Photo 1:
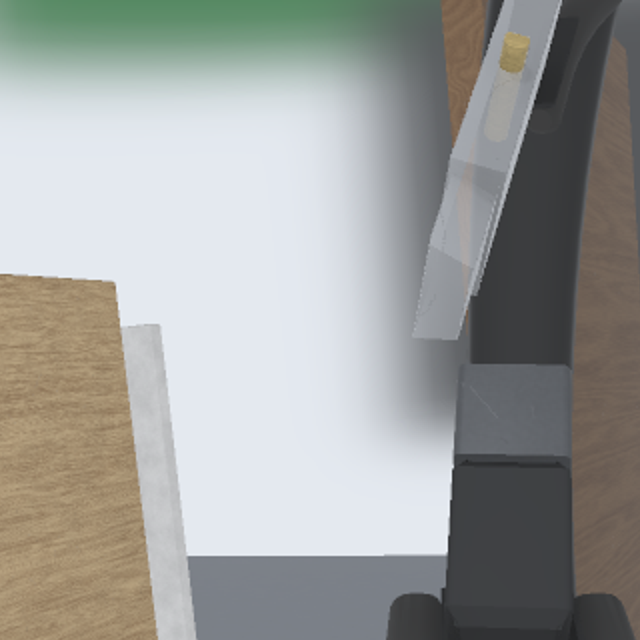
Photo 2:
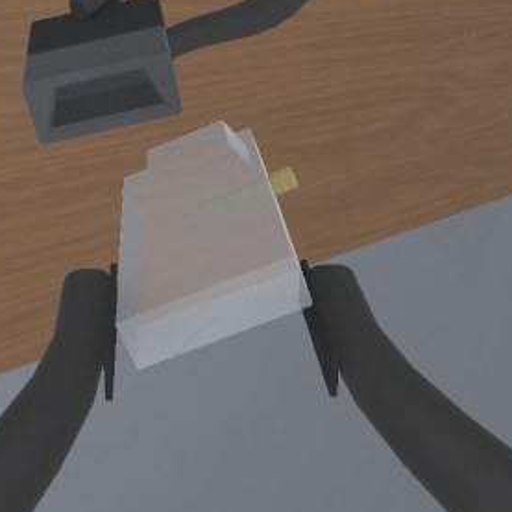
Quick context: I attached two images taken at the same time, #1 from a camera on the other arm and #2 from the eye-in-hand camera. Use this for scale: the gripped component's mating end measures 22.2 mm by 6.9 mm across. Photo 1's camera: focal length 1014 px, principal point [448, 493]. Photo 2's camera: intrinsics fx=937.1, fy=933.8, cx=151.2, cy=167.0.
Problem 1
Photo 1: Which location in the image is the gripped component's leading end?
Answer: [442, 300]
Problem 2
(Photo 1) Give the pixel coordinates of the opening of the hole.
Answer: [512, 429]
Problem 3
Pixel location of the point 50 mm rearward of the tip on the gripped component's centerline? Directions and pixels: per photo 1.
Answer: [513, 78]
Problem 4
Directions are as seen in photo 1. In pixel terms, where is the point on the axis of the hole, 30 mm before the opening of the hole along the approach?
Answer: [516, 279]
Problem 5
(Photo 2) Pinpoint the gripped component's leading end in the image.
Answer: [190, 148]
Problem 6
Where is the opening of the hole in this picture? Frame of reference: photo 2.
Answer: [103, 99]
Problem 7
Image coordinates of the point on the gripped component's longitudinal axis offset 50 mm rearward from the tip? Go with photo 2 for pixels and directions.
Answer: [204, 246]
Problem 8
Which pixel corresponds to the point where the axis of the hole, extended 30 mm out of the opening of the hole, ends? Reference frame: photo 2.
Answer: [105, 167]
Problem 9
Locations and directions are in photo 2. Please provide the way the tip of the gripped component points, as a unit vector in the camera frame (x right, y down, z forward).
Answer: [-0.01, -0.34, 0.94]
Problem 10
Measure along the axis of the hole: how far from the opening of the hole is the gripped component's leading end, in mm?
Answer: 11 mm
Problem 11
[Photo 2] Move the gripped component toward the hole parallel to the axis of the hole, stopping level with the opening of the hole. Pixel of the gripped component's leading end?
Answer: [185, 124]
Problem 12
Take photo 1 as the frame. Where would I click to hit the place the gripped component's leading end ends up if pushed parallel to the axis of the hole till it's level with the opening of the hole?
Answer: [438, 362]
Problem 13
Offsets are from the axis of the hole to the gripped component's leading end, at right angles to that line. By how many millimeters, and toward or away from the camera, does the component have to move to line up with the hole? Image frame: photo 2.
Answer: 9 mm toward the camera.
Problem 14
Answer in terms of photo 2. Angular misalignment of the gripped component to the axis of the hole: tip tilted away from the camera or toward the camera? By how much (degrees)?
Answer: Away, 10 degrees
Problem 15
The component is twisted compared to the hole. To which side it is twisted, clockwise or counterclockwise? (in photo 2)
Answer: Counterclockwise
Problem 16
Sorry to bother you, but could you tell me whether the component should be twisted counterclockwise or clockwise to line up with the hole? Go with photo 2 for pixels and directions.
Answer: Clockwise
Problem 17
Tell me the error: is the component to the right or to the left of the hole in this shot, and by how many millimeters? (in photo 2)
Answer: To the right, 17 millimeters
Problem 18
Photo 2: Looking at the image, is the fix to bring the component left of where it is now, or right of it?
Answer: The fix is to bring it left.
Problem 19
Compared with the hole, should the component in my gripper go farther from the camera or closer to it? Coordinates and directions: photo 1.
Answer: It should go farther from the camera.
